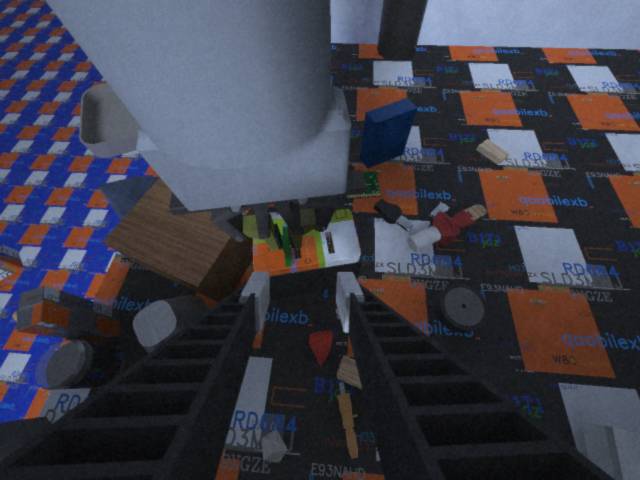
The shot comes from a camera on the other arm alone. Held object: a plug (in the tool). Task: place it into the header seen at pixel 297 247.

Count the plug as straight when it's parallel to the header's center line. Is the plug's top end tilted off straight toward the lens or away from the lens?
Away from the lens, 9 degrees.
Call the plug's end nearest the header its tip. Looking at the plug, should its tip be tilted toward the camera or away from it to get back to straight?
away
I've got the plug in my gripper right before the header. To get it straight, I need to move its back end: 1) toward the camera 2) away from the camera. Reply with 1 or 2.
1
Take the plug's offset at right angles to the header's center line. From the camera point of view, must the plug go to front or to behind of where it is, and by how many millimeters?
To behind, 6.6 mm
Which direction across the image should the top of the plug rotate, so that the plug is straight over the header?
Left
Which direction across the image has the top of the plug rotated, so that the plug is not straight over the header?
Right
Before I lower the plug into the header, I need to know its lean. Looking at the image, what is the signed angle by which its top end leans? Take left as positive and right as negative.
-7°
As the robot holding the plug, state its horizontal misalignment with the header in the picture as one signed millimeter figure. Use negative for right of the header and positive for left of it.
+8.7 mm
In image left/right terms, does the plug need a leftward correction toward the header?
No
